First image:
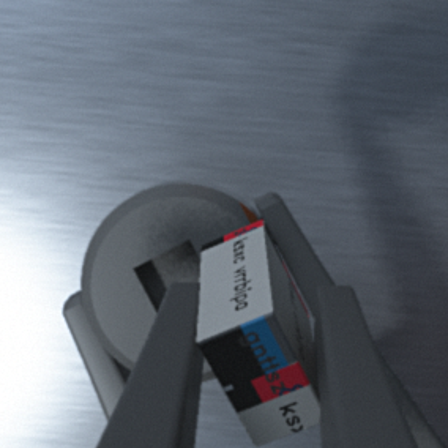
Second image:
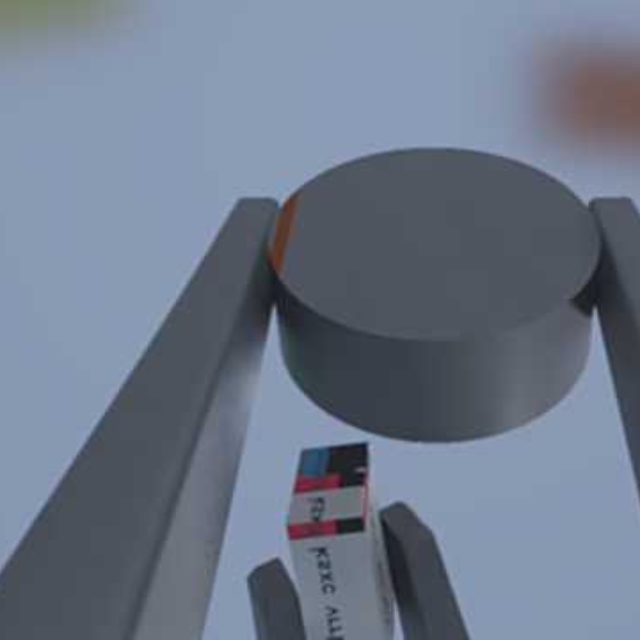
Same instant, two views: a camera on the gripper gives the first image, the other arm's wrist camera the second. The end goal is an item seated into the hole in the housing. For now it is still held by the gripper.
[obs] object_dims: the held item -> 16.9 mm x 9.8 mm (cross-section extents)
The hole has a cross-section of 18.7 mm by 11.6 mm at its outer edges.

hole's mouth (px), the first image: [185, 299]
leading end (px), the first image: [255, 278]
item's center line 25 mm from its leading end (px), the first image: [263, 373]
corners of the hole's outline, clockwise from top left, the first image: [132, 268], [189, 239], [237, 329], [180, 358]
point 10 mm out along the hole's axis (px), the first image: [181, 311]
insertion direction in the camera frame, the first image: [0.00, -0.08, 1.00]
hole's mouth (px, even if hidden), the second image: [436, 350]
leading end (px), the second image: [329, 478]
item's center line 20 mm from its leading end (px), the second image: [351, 608]
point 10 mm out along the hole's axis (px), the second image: [437, 411]
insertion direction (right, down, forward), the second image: [-0.03, -0.89, -0.46]
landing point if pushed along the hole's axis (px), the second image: [318, 340]
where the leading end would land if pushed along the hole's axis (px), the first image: [252, 254]
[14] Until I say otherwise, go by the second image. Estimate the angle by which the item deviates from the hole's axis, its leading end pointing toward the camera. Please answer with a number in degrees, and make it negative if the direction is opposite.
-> -17
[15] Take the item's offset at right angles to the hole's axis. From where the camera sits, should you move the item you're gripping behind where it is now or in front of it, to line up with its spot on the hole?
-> In front
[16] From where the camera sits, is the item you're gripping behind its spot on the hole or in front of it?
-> Behind
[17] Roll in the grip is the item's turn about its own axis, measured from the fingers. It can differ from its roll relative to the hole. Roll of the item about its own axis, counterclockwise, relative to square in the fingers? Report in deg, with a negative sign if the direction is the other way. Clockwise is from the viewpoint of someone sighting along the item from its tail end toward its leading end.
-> +25
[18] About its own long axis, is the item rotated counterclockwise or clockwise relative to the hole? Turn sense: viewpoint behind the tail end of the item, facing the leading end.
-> clockwise
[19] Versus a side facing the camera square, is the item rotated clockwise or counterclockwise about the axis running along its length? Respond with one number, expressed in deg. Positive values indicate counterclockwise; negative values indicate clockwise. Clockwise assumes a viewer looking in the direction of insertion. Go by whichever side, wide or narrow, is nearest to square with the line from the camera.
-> +11
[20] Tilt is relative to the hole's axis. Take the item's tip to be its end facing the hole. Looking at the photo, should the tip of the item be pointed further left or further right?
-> It should be pointed further right.
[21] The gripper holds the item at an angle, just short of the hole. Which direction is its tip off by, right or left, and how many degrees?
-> Left, 6 degrees
